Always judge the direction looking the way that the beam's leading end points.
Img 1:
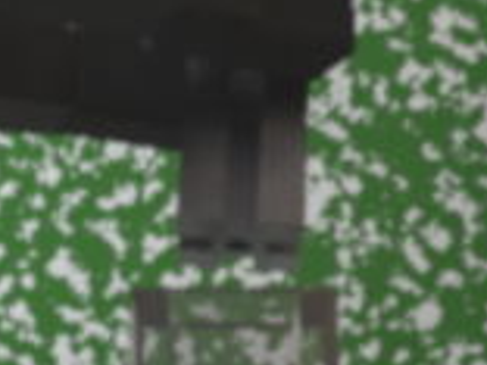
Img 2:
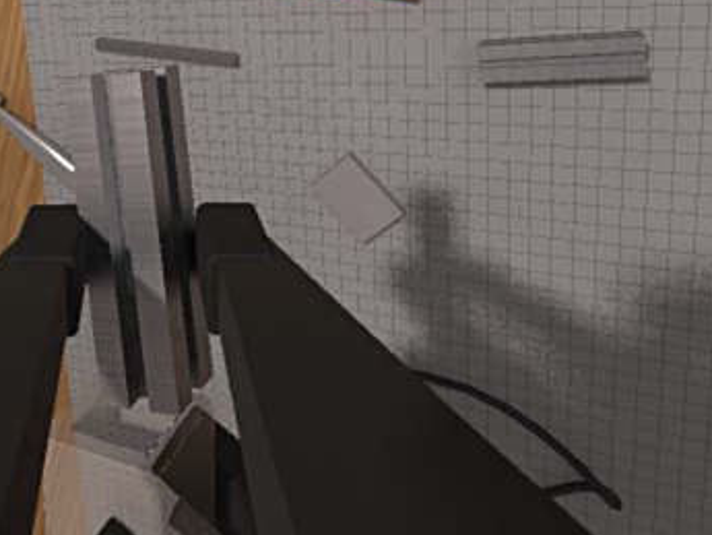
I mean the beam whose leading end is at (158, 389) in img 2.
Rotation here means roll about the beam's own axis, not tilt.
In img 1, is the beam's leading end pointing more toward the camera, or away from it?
Toward
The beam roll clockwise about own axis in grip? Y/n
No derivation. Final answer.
Yes
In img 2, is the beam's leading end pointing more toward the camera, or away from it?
Away
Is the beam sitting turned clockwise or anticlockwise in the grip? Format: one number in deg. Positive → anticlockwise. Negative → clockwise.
-28
